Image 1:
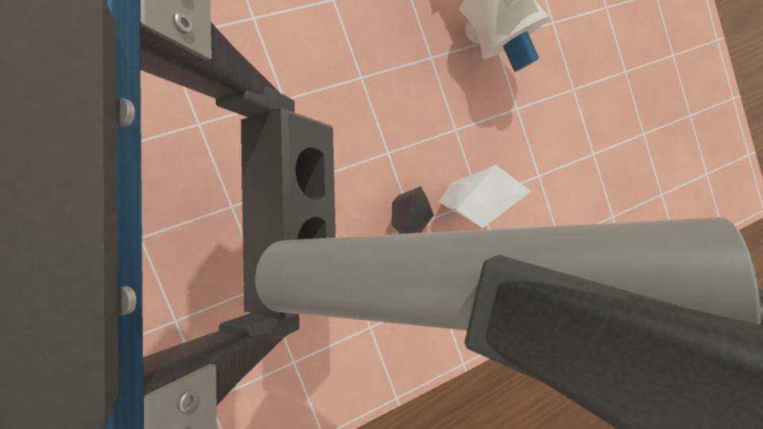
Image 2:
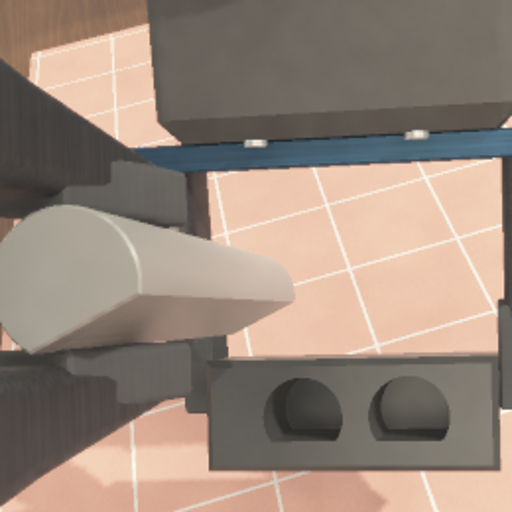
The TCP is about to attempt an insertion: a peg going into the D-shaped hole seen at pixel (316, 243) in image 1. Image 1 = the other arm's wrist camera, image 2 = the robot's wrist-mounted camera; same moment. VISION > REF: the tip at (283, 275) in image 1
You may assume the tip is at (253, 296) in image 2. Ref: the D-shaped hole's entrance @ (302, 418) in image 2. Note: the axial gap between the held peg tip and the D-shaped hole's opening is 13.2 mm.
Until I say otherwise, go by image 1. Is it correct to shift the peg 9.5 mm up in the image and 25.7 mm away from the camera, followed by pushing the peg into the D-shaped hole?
Not yet. Tilt the peg's tail end 2 degrees down in the image, pivoting on its tip. Roll it 26 degrees clockwise, as seen from its tail end. Then make that move, and slide it straight in.
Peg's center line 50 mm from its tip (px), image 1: (484, 279)
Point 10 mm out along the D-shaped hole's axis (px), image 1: (339, 243)
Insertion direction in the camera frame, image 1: [-0.85, 0.04, 0.52]
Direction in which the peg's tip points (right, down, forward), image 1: [-0.85, 0.08, 0.52]
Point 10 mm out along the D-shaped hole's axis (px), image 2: (291, 424)
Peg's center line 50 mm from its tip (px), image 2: (165, 290)
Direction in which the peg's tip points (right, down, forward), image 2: [0.09, -0.01, 1.00]
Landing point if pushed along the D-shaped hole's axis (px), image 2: (270, 297)
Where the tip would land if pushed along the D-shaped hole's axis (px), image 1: (249, 273)
